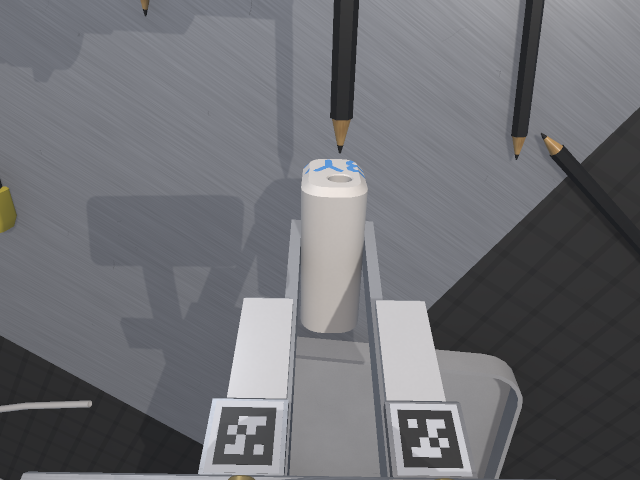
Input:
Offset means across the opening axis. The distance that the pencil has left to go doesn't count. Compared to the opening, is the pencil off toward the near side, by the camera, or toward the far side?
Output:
Toward the far side, 7 mm.
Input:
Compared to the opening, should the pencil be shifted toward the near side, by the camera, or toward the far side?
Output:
Toward the near side, 7 mm.
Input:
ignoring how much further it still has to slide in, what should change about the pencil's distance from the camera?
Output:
make it closer
